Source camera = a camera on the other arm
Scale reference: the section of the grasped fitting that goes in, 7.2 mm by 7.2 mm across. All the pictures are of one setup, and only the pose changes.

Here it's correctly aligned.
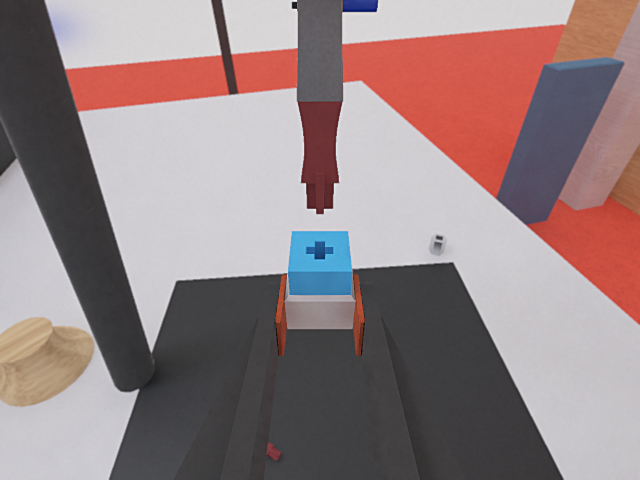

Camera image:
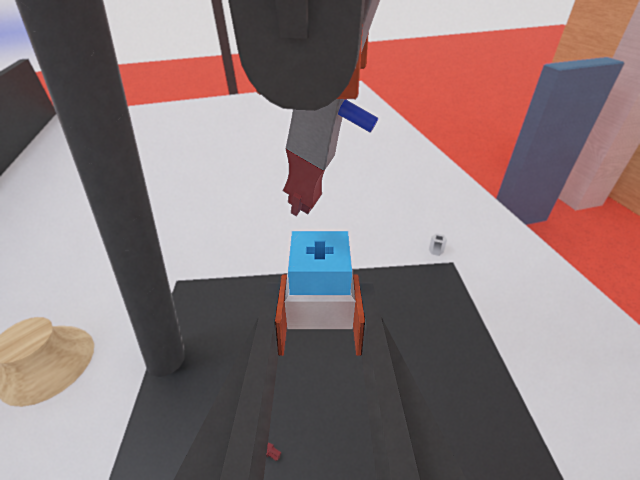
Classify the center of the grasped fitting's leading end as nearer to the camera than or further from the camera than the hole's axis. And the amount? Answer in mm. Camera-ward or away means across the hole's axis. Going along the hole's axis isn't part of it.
Further, 7.6 mm

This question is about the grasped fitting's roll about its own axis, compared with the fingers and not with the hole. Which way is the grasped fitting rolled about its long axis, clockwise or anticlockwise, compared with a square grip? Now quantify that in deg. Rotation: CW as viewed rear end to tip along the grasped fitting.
Clockwise, 15°

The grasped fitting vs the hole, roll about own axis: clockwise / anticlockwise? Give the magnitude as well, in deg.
Clockwise, 28°
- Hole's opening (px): (319, 249)
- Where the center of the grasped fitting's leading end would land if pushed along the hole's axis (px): (300, 234)

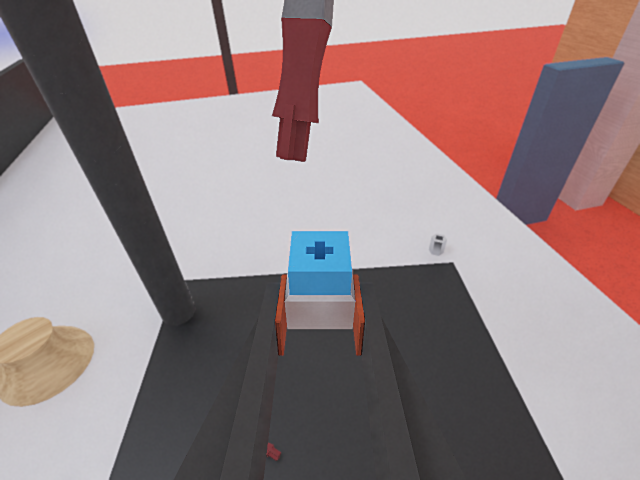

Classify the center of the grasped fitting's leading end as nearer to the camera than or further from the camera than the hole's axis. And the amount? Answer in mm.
Nearer, 1.6 mm

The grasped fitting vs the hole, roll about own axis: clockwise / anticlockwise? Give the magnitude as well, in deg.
Clockwise, 25°
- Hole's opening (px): (319, 249)
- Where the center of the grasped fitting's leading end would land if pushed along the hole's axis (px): (296, 254)

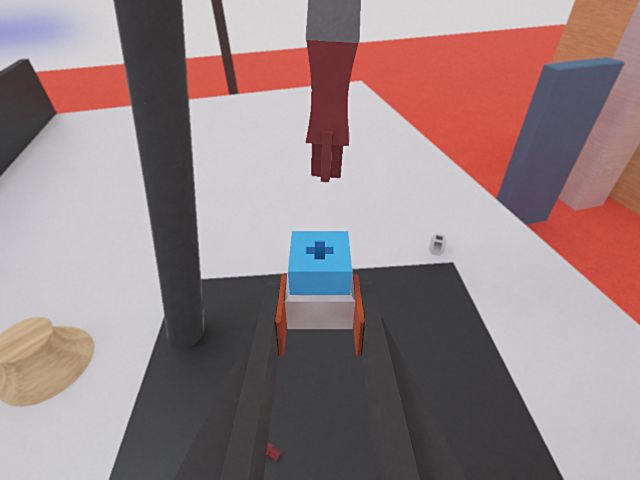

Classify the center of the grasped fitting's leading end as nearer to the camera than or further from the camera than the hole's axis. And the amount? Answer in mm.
Nearer, 3.6 mm

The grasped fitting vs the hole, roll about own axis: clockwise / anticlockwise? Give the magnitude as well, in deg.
Clockwise, 5°
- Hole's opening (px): (319, 249)
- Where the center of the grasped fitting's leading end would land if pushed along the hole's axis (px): (325, 257)

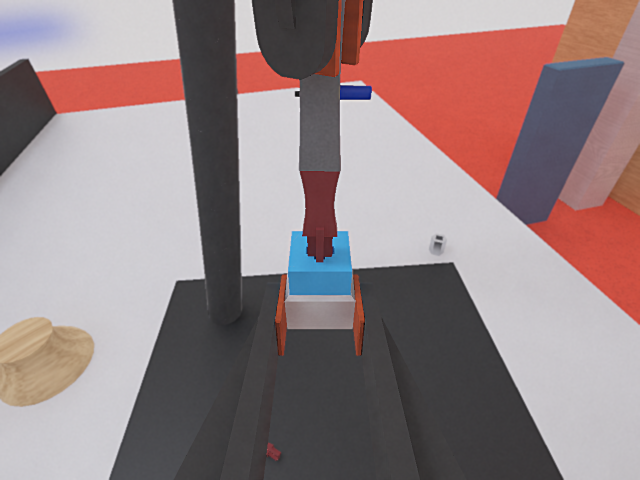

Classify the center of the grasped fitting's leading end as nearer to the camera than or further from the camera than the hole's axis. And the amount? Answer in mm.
Nearer, 2.4 mm

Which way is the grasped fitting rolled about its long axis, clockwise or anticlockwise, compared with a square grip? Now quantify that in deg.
Anticlockwise, 28°

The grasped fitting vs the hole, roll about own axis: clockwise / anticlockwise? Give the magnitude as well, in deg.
Clockwise, 1°
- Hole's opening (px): (319, 249)
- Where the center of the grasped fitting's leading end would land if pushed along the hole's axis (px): (319, 255)

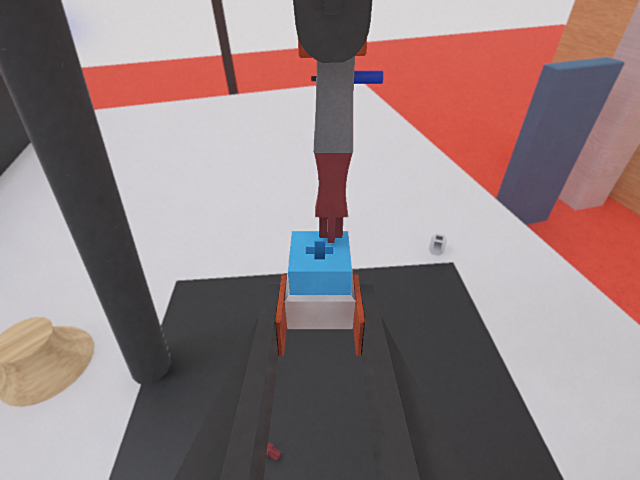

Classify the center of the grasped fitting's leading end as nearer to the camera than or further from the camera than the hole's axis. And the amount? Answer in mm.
Further, 5.0 mm

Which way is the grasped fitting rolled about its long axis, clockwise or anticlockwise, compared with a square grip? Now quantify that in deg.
0°

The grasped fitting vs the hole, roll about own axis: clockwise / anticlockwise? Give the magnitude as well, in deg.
0°
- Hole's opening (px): (319, 249)
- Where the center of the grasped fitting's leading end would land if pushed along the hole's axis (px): (330, 239)

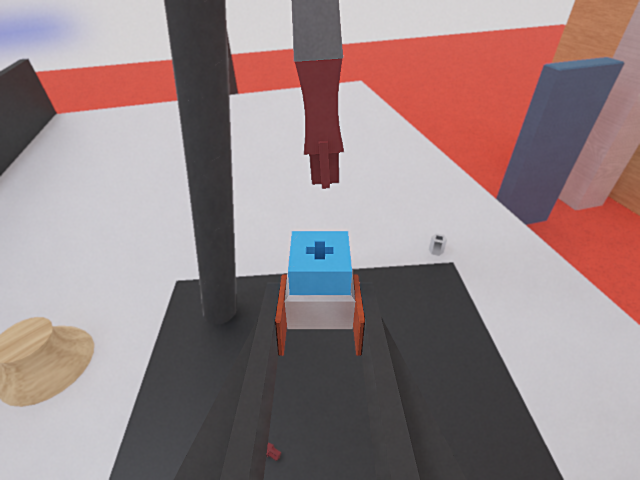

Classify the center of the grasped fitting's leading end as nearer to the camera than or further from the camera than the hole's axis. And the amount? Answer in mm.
Further, 0.1 mm

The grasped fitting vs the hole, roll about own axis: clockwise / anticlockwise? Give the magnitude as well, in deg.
Anticlockwise, 1°
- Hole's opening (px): (319, 249)
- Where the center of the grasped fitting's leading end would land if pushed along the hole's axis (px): (324, 249)

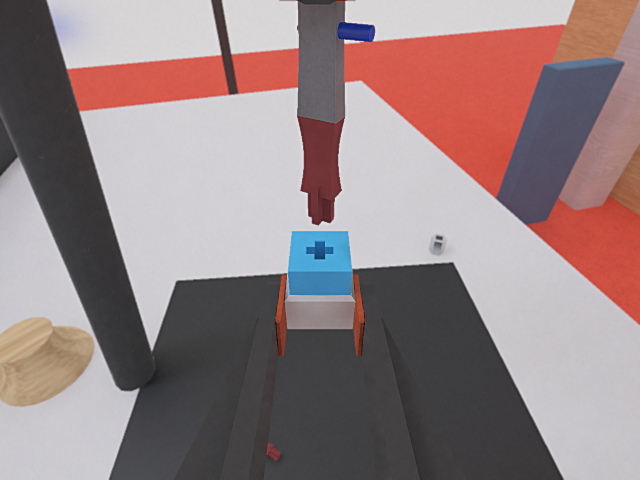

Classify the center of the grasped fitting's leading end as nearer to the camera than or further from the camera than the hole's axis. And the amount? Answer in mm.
Further, 0.4 mm

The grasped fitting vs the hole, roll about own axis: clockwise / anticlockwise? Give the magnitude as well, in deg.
Clockwise, 28°
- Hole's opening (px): (319, 249)
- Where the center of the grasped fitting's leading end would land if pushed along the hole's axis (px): (320, 248)
